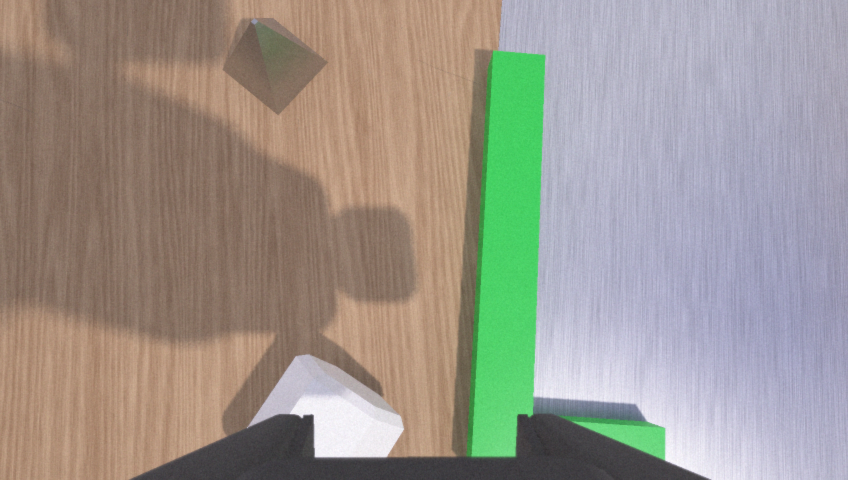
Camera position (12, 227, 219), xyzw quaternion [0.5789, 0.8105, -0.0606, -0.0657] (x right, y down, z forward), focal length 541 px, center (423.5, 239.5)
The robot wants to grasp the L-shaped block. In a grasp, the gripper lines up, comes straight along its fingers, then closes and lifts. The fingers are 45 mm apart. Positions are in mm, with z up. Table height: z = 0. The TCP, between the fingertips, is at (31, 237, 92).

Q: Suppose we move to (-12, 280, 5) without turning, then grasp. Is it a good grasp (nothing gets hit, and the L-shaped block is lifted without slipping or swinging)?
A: No
